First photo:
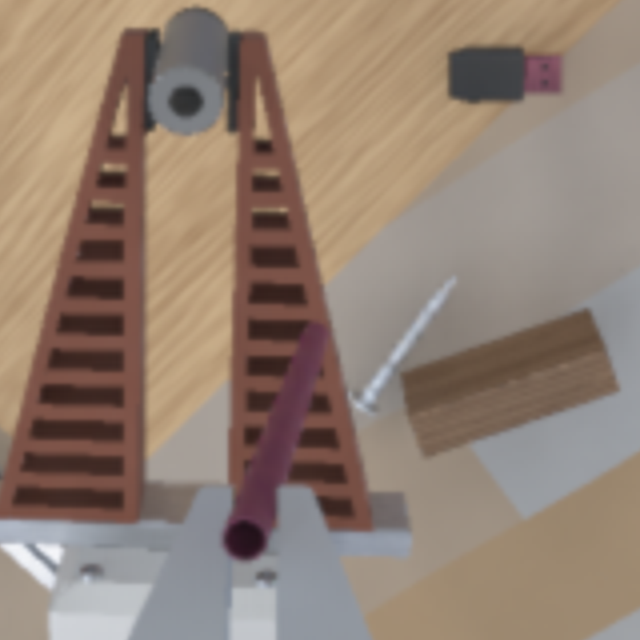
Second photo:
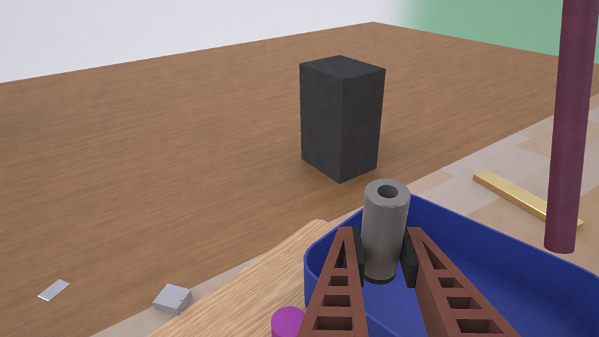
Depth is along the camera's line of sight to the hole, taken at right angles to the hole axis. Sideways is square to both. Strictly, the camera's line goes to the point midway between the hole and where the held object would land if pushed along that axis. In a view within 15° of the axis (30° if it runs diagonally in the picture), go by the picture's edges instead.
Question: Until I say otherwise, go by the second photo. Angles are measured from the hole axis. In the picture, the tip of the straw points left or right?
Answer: right
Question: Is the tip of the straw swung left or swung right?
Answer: It's swung right.
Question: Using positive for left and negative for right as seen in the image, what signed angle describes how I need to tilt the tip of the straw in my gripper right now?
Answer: 13°
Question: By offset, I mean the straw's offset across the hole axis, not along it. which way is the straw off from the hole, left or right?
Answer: right
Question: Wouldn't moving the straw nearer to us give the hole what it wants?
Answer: No
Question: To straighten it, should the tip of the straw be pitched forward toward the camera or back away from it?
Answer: The tip should be pitched back away from the camera.
